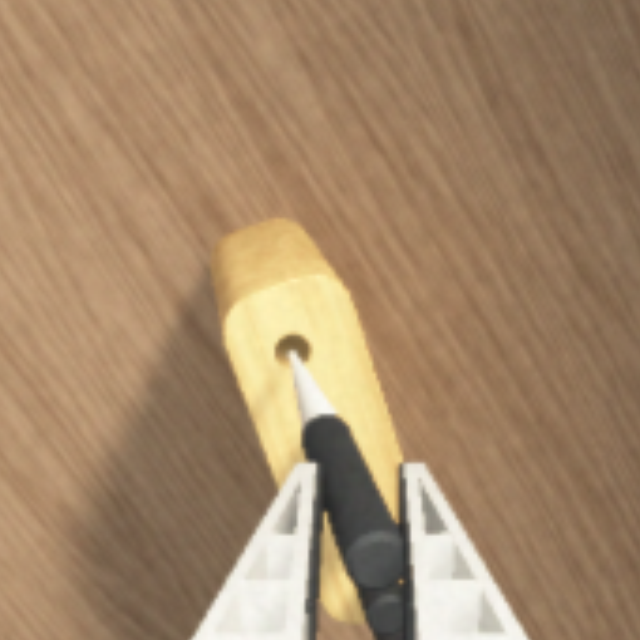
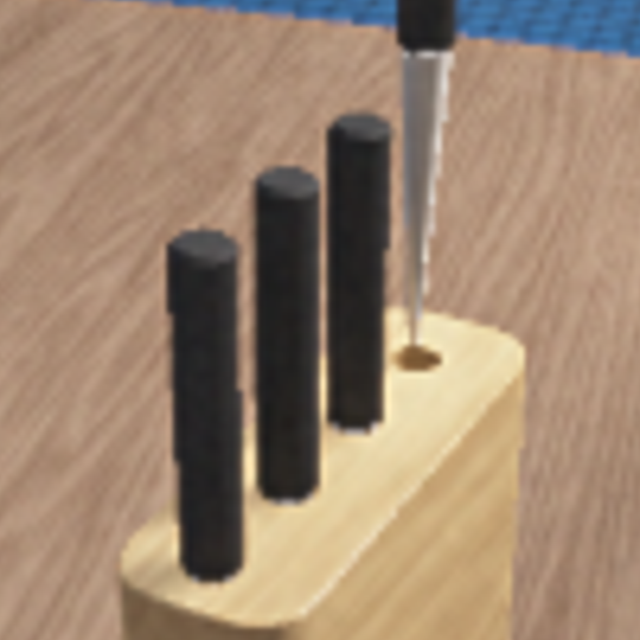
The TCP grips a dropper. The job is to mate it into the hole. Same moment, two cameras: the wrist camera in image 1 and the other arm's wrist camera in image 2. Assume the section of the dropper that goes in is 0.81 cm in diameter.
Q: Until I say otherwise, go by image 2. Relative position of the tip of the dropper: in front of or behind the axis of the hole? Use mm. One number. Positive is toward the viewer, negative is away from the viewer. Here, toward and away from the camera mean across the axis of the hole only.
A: -0.5
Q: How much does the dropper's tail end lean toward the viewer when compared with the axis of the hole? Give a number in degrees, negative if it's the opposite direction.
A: 0
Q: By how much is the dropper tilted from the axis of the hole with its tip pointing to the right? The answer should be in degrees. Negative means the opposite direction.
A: 0
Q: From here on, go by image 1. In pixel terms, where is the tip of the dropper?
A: [291, 354]
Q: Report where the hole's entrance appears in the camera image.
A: [293, 351]
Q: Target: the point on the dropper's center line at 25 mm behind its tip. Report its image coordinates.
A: [305, 387]
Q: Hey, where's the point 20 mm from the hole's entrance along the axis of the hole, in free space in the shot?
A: [303, 377]
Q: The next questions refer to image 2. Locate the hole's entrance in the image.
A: [415, 359]
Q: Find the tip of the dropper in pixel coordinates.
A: [413, 344]
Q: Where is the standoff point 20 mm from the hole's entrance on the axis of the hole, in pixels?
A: [418, 254]
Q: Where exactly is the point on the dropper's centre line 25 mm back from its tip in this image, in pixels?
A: [418, 212]
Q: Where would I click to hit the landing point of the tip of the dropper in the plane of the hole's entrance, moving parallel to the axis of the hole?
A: [412, 357]
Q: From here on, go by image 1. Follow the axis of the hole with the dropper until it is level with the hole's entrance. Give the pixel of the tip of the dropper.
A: [290, 351]
